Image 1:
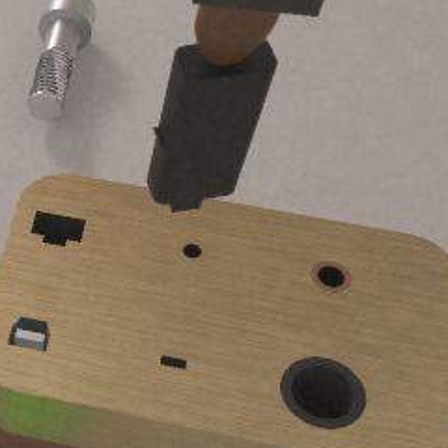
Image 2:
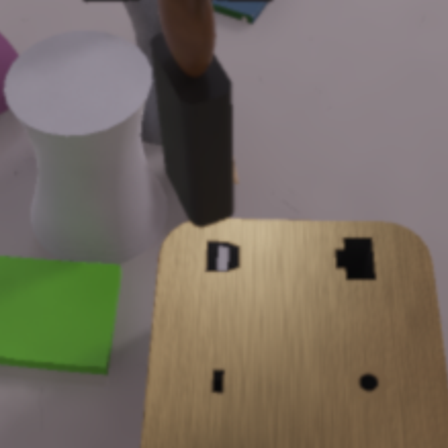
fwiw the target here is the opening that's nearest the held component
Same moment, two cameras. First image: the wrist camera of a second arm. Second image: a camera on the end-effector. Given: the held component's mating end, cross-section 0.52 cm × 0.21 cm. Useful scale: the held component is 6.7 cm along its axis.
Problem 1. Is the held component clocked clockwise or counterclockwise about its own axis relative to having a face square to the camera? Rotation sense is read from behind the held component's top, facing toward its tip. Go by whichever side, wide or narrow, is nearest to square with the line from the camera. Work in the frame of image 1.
counterclockwise
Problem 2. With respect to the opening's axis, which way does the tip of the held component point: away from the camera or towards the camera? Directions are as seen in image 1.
away
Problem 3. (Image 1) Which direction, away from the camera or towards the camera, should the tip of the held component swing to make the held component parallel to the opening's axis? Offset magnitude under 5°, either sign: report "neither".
neither
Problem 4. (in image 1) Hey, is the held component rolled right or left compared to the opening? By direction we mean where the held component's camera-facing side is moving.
right
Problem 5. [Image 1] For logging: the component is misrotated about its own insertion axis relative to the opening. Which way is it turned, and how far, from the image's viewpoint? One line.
counterclockwise 24.7 degrees
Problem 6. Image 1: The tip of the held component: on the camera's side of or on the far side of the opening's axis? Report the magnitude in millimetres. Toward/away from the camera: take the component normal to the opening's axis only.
camera's side, 4.4 mm
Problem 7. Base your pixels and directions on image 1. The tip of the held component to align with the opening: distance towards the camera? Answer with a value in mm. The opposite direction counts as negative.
-4.4
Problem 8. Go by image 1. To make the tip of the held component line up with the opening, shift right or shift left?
right
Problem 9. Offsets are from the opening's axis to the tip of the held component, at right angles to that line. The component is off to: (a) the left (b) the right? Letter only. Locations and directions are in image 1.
a
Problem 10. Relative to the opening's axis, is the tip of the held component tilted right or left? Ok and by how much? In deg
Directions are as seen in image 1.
left, 1.0°
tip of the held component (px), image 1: [184, 206]
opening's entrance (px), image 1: [173, 362]
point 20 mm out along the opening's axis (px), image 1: [189, 309]
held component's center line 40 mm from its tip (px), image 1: [235, 24]
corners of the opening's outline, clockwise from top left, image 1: [161, 355], [186, 360], [185, 369], [160, 364]
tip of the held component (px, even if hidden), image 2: [200, 210]
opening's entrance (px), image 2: [218, 381]
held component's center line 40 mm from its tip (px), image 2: [187, 28]
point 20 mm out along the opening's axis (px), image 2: [219, 339]
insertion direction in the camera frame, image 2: [0.02, 0.74, 0.68]
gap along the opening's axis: 53.8 mm
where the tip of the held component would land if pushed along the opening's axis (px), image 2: [201, 354]
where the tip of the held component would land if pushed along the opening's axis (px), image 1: [142, 371]
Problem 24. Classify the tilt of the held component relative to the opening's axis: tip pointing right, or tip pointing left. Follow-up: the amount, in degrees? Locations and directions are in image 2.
right, 2.1°
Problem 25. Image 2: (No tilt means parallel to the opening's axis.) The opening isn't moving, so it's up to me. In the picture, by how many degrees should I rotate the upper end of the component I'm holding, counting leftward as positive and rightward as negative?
-2.1°
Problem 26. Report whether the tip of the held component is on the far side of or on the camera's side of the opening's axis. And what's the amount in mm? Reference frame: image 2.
far side, 6.4 mm
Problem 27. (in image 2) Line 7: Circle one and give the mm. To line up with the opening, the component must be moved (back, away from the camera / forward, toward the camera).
Forward, toward the camera, 6.4 mm
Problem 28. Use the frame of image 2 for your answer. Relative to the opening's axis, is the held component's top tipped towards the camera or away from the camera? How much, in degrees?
towards, 0.8°
